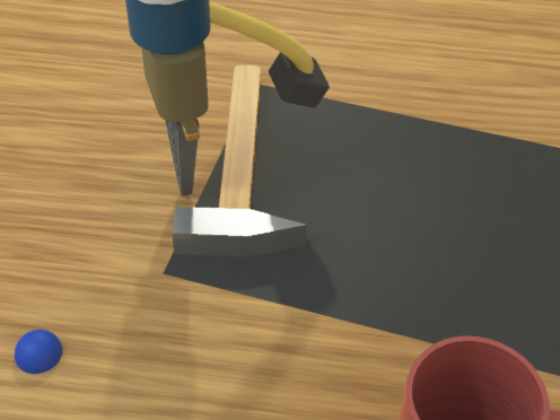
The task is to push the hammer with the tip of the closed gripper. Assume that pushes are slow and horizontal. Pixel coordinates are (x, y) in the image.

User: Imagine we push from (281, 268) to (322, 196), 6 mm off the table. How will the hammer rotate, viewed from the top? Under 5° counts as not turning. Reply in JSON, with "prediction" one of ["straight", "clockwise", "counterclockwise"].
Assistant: {"prediction": "counterclockwise"}
